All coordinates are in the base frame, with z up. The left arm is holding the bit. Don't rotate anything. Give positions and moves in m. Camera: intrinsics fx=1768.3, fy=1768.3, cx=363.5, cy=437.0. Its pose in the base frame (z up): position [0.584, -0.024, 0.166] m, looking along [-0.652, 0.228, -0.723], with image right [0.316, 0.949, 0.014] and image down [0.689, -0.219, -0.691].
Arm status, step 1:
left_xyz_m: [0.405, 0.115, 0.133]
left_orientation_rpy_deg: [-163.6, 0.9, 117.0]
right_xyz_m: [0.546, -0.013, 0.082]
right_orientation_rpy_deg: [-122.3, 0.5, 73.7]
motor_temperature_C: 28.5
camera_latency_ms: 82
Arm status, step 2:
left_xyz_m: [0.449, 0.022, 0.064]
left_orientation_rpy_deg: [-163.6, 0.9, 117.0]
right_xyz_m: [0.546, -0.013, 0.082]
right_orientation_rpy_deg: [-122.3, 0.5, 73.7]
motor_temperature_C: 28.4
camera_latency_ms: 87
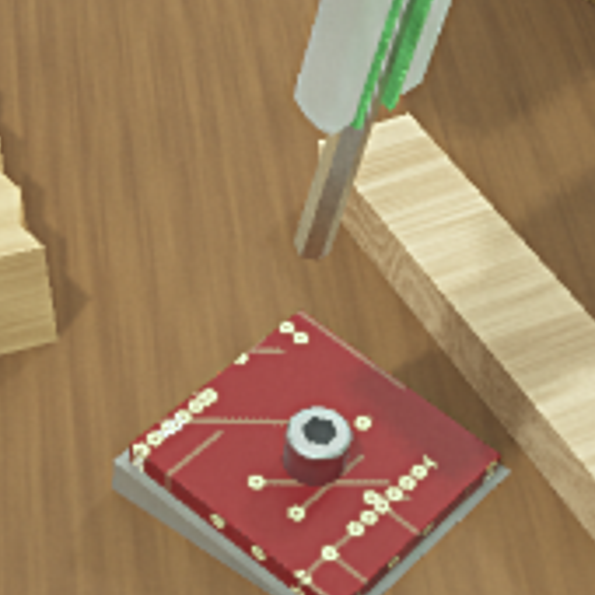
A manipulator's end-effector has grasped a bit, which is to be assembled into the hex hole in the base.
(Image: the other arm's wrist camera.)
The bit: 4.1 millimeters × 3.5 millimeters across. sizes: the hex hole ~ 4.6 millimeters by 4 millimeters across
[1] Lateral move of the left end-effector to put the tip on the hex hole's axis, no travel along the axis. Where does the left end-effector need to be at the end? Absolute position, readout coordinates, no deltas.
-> [0.453, 0.025, 0.063]
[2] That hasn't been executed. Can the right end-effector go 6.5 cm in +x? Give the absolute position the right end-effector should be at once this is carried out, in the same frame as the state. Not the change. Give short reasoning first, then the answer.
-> Now at [0.546, -0.013, 0.082]
Move by [0.065, 0.000, 0.000]
x: 0.546 + 0.065 = 0.611
y: -0.013 + 0.000 = -0.013
z: 0.082 + 0.000 = 0.082
Final answer: [0.611, -0.013, 0.082]
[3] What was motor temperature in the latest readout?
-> 28.4 C
